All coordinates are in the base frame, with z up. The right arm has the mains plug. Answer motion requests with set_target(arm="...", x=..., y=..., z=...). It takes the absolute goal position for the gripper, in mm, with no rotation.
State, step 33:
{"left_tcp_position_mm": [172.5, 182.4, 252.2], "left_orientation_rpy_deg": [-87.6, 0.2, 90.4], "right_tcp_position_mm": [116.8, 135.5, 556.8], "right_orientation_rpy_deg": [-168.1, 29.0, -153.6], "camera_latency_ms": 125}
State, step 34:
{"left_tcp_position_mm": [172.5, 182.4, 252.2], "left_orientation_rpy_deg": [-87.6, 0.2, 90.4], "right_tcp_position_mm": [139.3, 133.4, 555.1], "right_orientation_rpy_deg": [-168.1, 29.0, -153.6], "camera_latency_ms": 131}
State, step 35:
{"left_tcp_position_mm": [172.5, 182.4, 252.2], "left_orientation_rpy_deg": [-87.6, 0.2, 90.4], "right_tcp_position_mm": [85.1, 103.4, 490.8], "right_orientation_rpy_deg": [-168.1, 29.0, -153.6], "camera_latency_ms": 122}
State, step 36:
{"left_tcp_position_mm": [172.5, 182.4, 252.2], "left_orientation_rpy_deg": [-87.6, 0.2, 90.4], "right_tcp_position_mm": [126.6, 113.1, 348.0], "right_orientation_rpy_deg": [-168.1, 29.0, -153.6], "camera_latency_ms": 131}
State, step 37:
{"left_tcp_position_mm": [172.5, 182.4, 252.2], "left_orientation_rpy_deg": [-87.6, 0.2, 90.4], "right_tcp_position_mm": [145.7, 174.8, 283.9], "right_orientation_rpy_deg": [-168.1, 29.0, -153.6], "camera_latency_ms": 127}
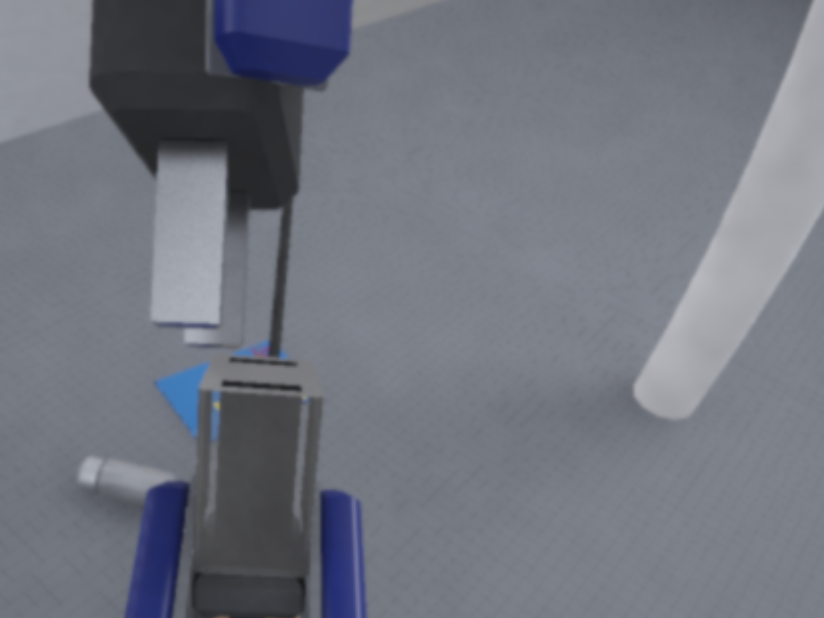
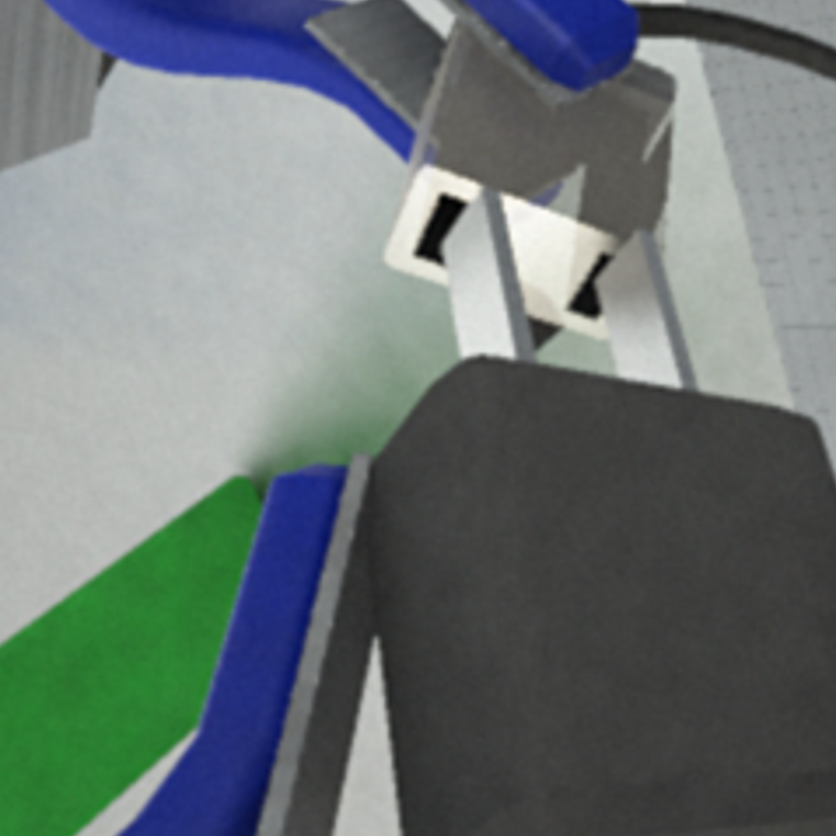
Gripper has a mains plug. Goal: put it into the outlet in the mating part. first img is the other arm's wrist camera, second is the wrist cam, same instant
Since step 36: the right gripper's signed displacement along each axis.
[19.1, 61.7, -64.1]
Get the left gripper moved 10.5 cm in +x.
set_target(arm="left", x=277.5, y=182.4, z=252.2)
